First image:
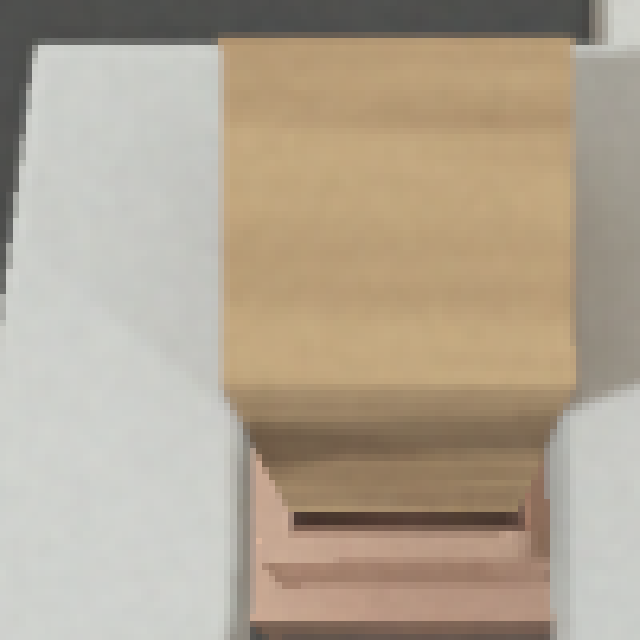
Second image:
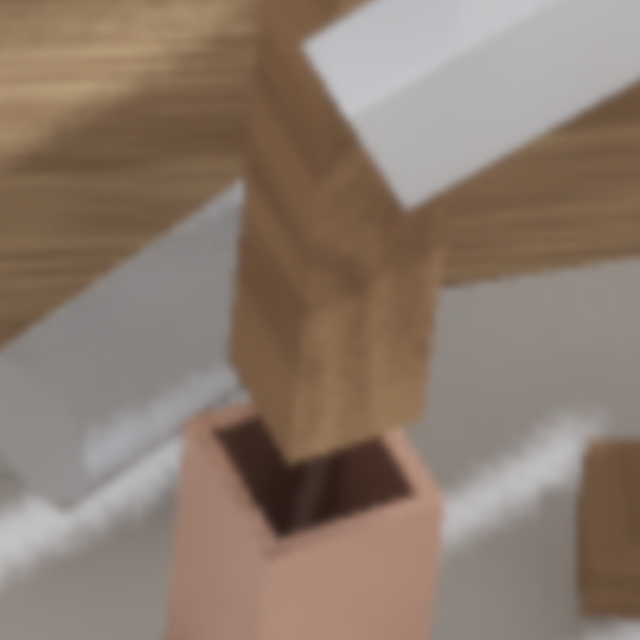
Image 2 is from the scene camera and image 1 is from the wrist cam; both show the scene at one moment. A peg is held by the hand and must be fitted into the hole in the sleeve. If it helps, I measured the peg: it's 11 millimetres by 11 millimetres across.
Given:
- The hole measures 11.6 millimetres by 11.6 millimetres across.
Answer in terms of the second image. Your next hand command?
It's lined up and straight, so slide it straight in.

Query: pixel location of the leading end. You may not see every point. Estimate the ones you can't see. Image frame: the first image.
(402, 397)

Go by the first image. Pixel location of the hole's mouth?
(408, 413)

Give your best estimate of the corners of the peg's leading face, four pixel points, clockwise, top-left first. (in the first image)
(287, 283), (516, 283), (518, 510), (288, 512)

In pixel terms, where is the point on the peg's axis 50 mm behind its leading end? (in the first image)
(398, 264)

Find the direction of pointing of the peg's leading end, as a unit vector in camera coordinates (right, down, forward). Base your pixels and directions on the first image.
[-0.06, 0.03, 1.00]

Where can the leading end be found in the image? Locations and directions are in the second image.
(324, 390)

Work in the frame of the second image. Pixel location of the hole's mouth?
(314, 460)

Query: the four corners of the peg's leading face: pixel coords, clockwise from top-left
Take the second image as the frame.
(226, 359), (358, 317), (422, 421), (288, 464)

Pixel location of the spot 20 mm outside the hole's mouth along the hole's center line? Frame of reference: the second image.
(333, 287)

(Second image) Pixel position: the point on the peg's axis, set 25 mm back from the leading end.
(349, 168)

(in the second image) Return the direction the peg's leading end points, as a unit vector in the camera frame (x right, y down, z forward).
[0.00, 0.59, 0.81]

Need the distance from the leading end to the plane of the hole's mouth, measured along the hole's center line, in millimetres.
8.6 mm

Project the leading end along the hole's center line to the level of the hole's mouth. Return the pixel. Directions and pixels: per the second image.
(316, 463)

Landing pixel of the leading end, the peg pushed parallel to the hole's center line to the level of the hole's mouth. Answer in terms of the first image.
(402, 413)

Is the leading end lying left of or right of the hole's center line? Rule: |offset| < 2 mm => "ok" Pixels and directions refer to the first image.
ok
